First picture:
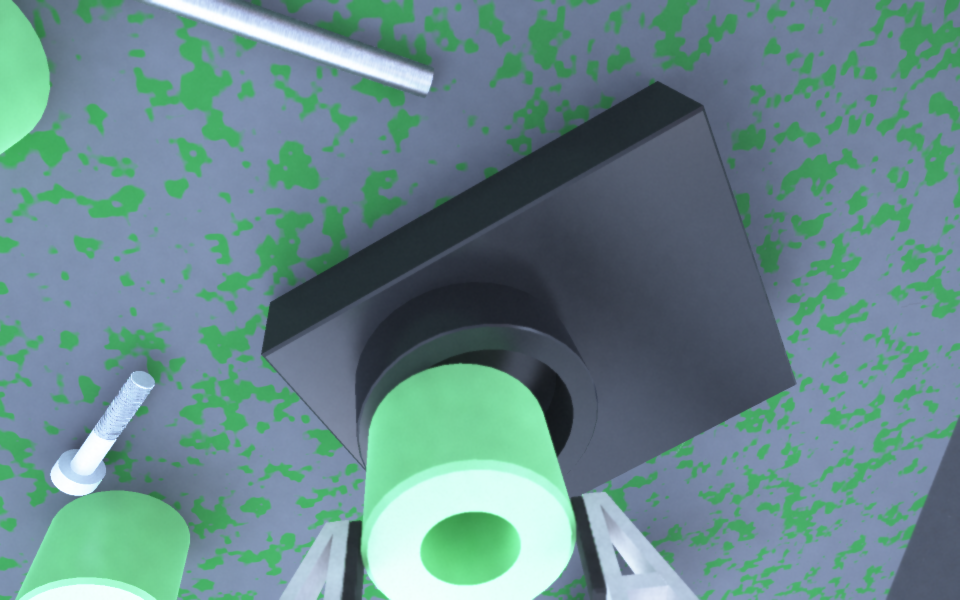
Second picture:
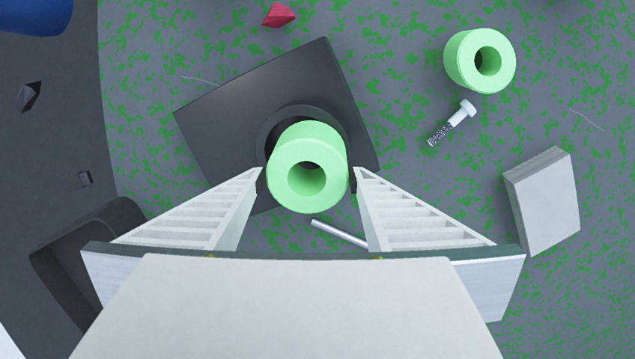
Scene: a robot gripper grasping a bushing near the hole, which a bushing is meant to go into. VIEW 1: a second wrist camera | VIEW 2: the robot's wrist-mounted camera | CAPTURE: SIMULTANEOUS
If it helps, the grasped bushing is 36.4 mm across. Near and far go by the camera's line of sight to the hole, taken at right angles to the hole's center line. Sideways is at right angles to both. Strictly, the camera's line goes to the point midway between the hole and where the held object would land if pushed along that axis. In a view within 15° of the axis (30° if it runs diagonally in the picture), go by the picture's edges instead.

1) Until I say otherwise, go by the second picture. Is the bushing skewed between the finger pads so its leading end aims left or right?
Right
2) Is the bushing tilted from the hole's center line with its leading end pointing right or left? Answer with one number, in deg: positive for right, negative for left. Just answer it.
-5
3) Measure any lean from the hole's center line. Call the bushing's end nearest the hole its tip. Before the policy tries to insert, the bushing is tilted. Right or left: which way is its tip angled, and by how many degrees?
Left, 5 degrees
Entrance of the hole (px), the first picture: [481, 429]
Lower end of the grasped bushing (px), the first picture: [458, 439]
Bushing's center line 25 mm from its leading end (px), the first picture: [468, 530]
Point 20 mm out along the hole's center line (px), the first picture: [500, 500]
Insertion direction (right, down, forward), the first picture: [-0.18, -0.48, 0.86]
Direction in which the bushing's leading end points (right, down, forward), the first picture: [-0.10, -0.45, 0.89]
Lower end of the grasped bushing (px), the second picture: [310, 154]
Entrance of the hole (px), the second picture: [301, 152]
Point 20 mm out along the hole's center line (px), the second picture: [294, 166]
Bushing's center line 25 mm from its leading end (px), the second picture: [307, 174]
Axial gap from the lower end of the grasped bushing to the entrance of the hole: 1.8 mm
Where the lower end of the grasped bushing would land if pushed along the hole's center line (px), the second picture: [311, 153]
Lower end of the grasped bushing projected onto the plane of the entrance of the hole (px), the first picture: [456, 433]
